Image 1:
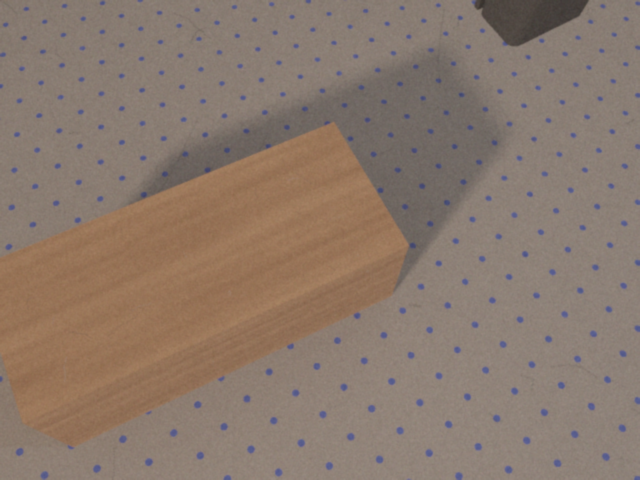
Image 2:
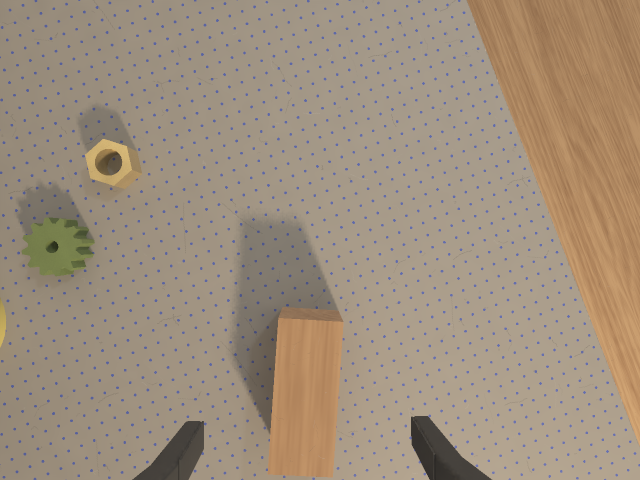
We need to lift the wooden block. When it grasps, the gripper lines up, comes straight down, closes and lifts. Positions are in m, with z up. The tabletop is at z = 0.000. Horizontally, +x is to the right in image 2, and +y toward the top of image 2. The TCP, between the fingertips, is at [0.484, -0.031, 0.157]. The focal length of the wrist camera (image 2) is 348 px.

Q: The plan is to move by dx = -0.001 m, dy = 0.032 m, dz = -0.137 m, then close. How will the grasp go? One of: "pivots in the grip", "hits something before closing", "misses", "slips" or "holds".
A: misses

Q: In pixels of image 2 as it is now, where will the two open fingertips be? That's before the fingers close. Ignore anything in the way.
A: [255, 294] and [357, 293]

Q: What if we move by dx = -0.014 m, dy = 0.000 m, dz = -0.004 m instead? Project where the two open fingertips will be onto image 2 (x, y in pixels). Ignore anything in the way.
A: [169, 429] and [372, 425]
